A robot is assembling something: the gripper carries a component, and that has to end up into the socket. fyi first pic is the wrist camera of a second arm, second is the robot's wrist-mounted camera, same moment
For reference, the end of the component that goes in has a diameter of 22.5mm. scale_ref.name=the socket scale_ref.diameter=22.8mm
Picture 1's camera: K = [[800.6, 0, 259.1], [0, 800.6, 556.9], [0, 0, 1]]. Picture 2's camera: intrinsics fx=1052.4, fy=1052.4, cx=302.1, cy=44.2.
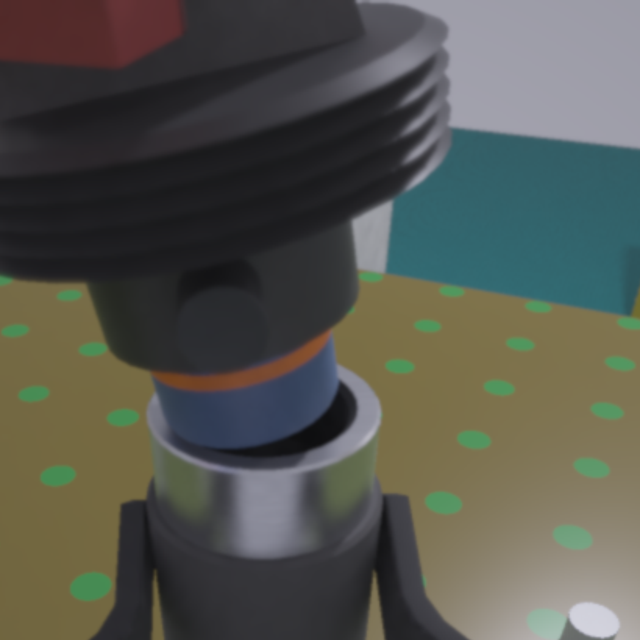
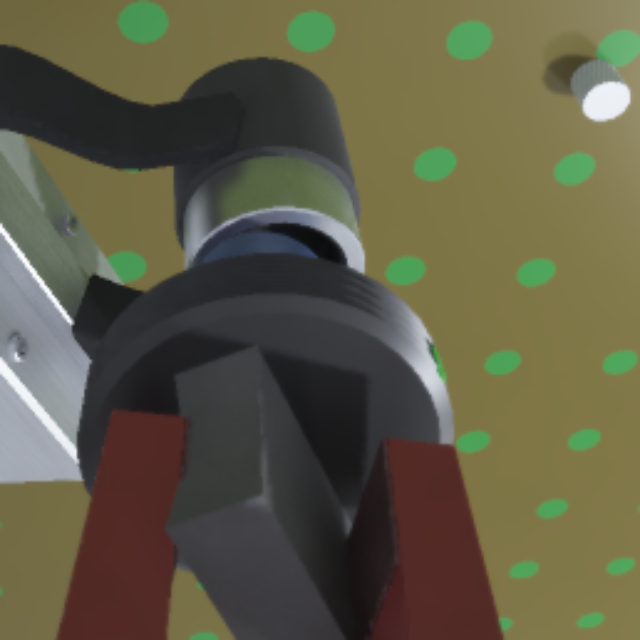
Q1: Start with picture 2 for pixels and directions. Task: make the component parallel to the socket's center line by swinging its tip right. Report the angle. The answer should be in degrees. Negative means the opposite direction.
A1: -2.3
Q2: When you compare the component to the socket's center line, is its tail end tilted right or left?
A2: left
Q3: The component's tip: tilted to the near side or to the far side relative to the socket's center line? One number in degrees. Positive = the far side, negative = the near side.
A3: 10.0
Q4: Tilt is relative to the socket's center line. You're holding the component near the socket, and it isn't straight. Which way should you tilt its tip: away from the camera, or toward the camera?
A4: toward
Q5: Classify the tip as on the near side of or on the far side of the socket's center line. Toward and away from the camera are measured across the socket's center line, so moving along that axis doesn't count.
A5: near side
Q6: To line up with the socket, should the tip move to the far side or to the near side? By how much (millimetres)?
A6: far side, 1.0 mm
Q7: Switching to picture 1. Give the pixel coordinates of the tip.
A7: (251, 398)
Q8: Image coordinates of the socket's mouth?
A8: (263, 404)
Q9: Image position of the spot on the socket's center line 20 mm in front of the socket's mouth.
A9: (262, 252)
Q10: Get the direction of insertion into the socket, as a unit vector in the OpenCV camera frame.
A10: [0.01, 0.75, 0.66]
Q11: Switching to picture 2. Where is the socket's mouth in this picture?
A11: (276, 276)
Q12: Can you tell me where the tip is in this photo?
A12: (259, 285)
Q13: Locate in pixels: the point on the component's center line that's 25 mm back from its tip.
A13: (264, 390)
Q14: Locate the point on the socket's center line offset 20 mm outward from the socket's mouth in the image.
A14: (289, 371)
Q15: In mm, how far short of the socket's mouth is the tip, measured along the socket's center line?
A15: 2.4 mm
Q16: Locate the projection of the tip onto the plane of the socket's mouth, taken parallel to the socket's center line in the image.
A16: (258, 275)
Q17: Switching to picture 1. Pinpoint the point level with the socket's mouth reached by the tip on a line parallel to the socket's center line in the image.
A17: (251, 415)
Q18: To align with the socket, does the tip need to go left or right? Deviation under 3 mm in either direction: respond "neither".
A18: neither
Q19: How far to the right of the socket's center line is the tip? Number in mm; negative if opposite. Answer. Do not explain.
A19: -1.6
